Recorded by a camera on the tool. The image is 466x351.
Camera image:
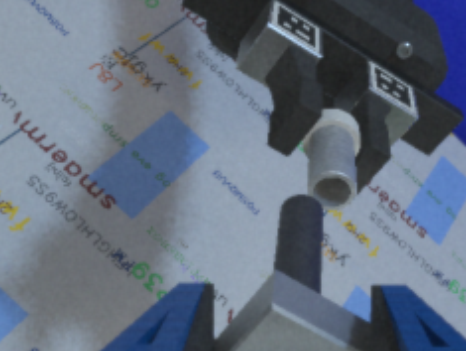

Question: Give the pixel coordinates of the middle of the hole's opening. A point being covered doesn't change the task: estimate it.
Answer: (331, 192)

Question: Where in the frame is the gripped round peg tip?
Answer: (301, 212)

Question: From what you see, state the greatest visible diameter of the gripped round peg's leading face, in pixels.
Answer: 43 px

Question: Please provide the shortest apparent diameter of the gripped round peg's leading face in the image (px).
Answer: 36 px

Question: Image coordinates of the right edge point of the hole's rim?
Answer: (350, 192)

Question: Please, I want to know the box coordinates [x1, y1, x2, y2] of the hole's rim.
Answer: [313, 176, 350, 207]

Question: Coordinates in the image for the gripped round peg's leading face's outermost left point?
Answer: (280, 212)

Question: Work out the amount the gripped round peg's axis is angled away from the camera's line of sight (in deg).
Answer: 34°

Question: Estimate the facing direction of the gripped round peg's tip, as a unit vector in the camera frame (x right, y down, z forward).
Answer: [0.05, -0.51, 0.86]

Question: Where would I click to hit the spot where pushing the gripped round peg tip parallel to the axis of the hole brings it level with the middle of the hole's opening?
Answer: (304, 125)

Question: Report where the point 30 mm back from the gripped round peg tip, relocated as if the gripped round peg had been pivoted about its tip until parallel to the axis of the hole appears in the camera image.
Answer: (297, 337)

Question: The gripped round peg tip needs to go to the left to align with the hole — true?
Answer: No

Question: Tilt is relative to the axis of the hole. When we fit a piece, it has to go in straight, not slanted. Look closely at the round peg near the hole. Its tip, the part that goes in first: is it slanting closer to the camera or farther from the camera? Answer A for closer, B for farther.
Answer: B

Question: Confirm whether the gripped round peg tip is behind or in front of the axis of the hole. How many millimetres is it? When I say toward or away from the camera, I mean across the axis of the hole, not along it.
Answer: In front, 17.4 mm

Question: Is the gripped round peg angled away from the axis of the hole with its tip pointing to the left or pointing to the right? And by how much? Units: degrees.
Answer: Right, 1°

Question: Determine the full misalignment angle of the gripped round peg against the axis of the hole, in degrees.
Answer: 4°
